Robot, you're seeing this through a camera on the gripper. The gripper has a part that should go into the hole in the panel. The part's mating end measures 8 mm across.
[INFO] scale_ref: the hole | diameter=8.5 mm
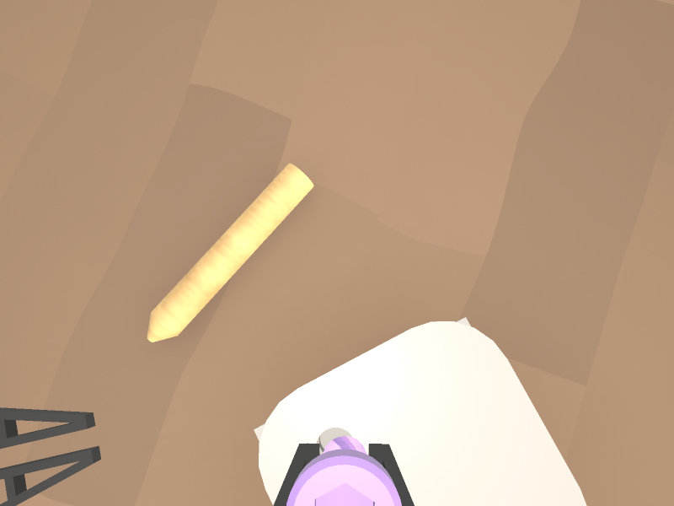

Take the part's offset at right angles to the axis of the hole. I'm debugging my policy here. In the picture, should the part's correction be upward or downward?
Downward

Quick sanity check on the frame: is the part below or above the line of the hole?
Above

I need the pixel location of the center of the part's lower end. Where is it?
(344, 458)

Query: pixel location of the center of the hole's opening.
(335, 447)

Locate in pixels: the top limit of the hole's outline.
(335, 427)

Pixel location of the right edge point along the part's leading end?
(366, 458)

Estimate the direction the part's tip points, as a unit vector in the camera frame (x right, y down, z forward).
[0.01, 0.18, 0.98]

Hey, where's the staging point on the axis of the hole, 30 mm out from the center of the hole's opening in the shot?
(333, 467)

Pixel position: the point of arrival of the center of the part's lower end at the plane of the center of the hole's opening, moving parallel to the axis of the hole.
(344, 443)
